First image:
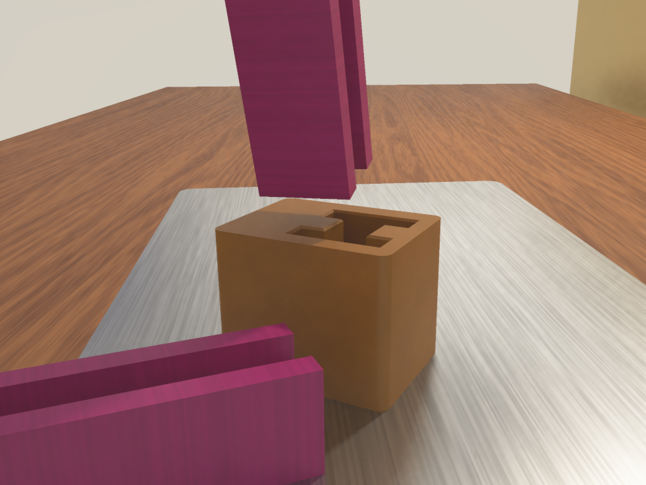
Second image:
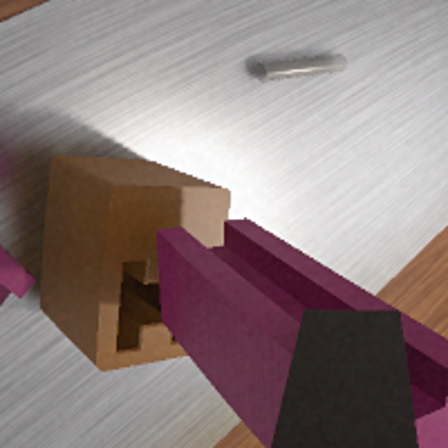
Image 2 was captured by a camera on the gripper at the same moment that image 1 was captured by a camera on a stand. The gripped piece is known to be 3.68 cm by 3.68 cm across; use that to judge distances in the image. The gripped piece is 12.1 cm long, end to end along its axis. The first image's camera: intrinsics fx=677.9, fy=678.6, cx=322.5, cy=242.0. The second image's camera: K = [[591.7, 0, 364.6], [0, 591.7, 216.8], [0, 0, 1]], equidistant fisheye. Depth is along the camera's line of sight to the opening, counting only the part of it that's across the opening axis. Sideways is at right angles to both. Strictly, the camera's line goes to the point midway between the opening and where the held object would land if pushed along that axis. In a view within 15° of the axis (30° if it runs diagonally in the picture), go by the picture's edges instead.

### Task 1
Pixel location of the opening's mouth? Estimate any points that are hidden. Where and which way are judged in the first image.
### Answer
(354, 226)
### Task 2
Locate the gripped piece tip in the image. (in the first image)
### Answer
(317, 177)
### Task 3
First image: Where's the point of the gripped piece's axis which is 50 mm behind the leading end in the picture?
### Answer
(302, 54)
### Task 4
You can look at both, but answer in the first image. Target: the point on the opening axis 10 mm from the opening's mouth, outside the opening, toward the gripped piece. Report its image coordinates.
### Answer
(354, 201)
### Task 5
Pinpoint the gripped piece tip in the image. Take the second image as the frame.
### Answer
(204, 269)
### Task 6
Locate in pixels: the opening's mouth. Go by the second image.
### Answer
(160, 304)
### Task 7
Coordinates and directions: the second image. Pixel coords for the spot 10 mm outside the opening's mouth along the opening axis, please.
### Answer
(173, 313)
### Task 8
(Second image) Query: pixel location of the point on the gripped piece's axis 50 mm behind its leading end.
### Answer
(265, 324)
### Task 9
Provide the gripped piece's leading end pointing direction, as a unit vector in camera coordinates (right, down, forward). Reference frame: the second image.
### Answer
[-0.60, -0.27, 0.75]
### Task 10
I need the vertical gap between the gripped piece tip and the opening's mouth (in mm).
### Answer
16.3 mm
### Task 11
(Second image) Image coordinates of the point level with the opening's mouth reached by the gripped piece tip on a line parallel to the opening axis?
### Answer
(180, 256)
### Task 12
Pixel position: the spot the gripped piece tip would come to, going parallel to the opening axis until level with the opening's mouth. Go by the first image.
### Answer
(318, 216)
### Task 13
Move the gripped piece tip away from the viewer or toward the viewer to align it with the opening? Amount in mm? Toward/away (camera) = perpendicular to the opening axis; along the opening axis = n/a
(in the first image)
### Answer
Toward, 15.6 mm
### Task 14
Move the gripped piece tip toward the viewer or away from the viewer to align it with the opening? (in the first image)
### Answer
Toward
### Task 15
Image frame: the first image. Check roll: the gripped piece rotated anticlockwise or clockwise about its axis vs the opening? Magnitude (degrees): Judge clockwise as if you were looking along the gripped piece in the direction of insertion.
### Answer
Anticlockwise, 11°
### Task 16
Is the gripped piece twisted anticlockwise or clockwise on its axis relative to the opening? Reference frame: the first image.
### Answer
Anticlockwise
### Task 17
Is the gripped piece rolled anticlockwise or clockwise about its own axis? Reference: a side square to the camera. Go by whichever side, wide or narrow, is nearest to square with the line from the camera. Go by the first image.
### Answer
Clockwise
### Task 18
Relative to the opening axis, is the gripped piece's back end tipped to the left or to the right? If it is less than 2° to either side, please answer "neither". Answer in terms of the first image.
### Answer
Left
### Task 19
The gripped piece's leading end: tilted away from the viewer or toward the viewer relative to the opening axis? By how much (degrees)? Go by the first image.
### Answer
Away, 13°
